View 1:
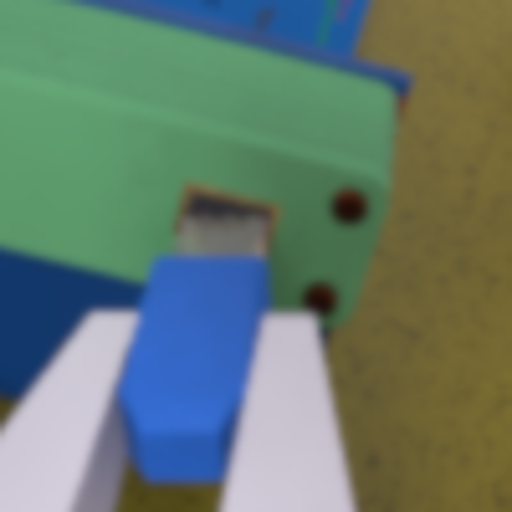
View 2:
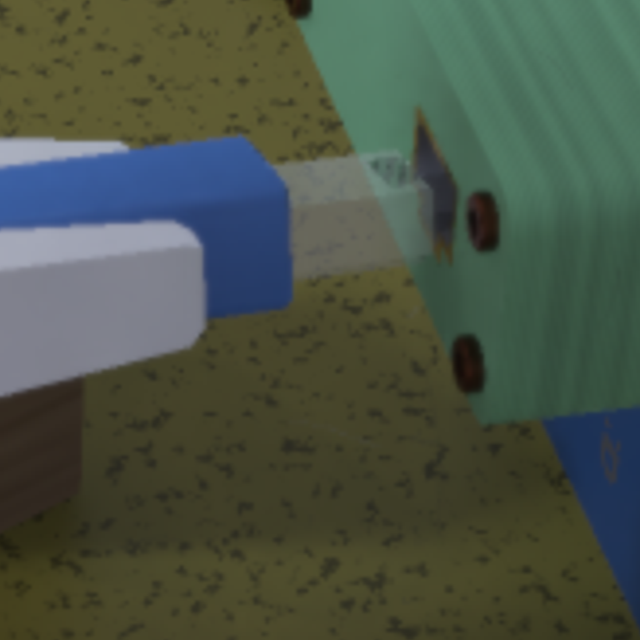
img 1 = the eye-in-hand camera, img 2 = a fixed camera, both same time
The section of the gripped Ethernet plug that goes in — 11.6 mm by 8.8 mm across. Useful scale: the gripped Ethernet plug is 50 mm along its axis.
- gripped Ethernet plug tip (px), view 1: (224, 236)
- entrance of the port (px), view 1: (226, 220)
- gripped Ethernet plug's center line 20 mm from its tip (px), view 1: (208, 314)
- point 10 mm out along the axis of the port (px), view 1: (216, 256)
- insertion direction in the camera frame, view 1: [0.01, -0.59, 0.80]
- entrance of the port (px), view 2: (434, 183)
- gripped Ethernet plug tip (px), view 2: (416, 201)
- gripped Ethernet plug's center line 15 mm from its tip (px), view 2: (269, 220)
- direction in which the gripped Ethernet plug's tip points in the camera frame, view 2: [0.96, -0.11, 0.25]
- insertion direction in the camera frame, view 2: [0.97, -0.10, 0.22]
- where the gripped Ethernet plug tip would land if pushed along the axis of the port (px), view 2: (434, 199)
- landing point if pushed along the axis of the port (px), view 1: (226, 229)
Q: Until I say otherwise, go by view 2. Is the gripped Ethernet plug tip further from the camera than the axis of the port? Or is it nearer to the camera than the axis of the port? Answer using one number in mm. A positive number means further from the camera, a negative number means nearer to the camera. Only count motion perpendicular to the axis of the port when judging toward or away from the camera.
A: 0.8
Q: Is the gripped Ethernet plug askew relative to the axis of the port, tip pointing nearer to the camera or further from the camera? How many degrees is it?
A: further, 2°
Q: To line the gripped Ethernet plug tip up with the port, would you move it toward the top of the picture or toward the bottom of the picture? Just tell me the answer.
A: up
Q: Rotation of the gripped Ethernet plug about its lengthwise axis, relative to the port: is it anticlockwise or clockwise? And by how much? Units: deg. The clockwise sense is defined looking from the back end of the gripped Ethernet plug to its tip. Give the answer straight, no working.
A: anticlockwise, 17°
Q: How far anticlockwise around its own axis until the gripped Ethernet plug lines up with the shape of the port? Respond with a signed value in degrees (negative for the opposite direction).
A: -17
